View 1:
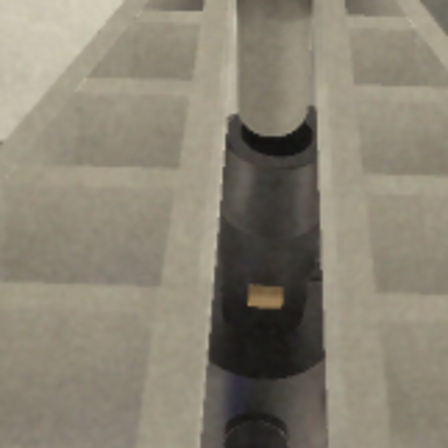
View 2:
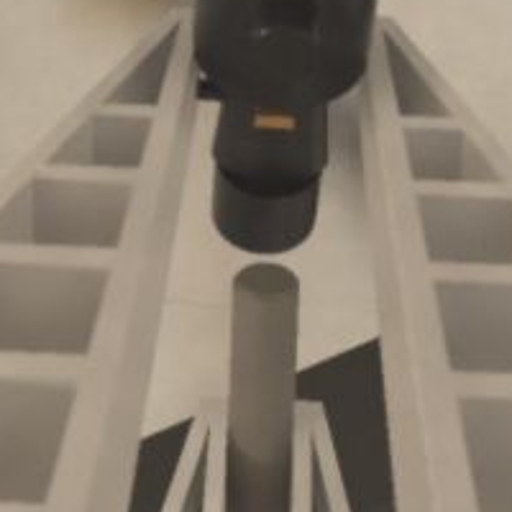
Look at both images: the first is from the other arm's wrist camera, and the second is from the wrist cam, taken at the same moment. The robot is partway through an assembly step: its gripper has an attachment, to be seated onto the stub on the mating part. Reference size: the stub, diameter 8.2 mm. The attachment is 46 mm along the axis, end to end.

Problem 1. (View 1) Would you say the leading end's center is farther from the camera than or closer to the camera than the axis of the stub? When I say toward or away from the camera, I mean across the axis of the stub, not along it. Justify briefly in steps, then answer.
View 1: leading end at [276, 133], stub at [272, 108]
View 2: leading end at [263, 212], stub at [266, 277]
Let g be the gap along the axis, d the offset away from view 1's camera, and s the offset to the right in view 1
s ≈ 0.6 mm
In view 1 it looks 2.9 mm out along the axis: 0.56 g - 0.83 d = 2.9
In view 2 it looks 7.4 mm out along the axis: 0.86 g + 0.51 d = 7.4
Solving: g = 7.6 mm, d = 1.7 mm
So: farther
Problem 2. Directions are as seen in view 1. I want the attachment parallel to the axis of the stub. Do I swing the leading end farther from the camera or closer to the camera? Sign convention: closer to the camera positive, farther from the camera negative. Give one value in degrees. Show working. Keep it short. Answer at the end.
Leading end at [276, 133]
30 mm back along its center line: [260, 338]
If it were straight, that would be at [273, 261]
The difference has a component of 85.4 px closer to the camera
At about 7.67 px/mm, that's 85.4 / 7.67 = 11.1 mm
Its back end leans asin(11.1 / 30) = 22° that way, so its leading end points farther from the camera
So: 22
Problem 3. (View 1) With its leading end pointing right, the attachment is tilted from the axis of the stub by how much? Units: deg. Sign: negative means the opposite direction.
3
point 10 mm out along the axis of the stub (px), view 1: [271, 156]
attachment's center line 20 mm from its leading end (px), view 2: [276, 89]
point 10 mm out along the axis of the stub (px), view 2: [269, 200]
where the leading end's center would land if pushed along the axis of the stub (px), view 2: [261, 270]
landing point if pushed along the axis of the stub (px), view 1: [277, 96]
